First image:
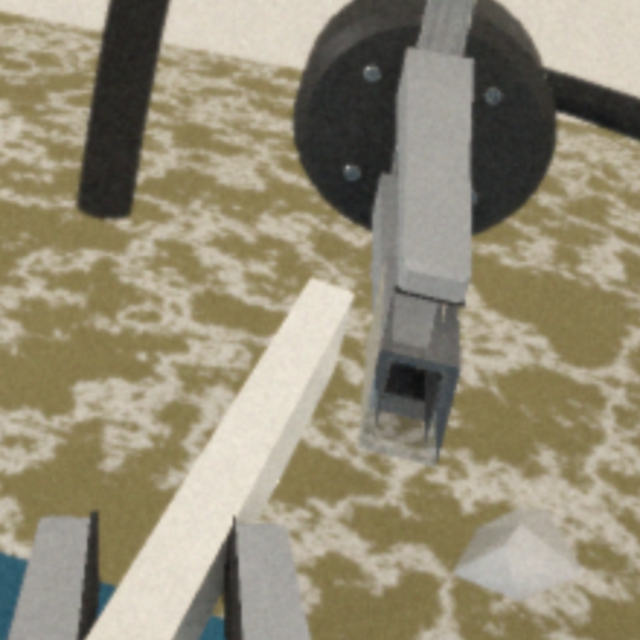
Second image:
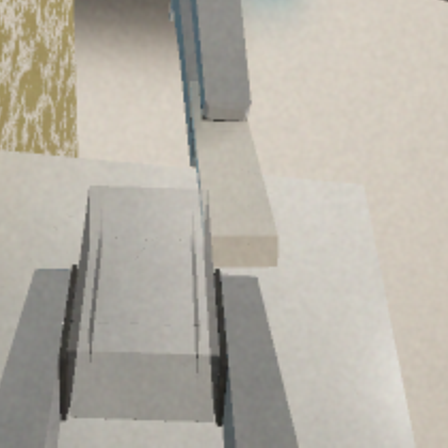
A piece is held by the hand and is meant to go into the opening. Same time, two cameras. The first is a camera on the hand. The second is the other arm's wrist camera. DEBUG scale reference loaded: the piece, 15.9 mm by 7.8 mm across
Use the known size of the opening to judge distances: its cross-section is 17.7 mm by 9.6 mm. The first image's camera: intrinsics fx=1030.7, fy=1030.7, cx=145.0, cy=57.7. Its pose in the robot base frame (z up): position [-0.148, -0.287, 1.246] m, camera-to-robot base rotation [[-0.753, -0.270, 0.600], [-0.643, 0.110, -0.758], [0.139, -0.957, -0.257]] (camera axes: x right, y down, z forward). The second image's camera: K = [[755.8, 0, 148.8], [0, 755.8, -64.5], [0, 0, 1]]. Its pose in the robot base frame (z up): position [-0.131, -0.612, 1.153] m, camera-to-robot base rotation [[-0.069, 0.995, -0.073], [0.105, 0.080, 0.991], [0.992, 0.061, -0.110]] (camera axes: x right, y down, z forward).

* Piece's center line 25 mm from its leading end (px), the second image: [231, 191]
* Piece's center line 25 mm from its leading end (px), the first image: [278, 404]
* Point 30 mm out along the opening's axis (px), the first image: [405, 525]

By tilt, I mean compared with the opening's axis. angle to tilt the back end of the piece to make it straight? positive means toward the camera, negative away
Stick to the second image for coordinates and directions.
+11°

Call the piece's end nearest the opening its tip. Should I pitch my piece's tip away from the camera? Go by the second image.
Yes.
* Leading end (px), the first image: [323, 323]

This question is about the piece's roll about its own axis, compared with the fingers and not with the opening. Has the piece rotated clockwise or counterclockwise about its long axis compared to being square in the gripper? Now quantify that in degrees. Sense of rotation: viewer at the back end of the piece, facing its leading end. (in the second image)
9 degrees clockwise

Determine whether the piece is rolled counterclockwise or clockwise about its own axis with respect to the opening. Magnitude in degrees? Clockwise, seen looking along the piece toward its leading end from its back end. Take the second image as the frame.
3 degrees clockwise

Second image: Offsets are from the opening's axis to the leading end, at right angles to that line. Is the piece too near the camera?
No

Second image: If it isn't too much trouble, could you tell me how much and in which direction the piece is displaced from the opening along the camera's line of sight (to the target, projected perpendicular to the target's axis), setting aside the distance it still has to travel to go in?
20.4 mm away from the camera
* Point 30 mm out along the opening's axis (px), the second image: [150, 124]

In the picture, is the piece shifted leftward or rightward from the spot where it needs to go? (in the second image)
It's shifted rightward.
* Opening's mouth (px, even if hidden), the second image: [147, 217]
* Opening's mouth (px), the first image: [408, 408]
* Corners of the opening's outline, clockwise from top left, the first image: [391, 364], [443, 376], [424, 452], [373, 439]
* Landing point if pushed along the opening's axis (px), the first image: [328, 291]
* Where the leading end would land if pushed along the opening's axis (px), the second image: [246, 290]
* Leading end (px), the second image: [241, 251]

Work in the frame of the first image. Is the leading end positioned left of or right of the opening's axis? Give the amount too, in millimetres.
16.3 mm left
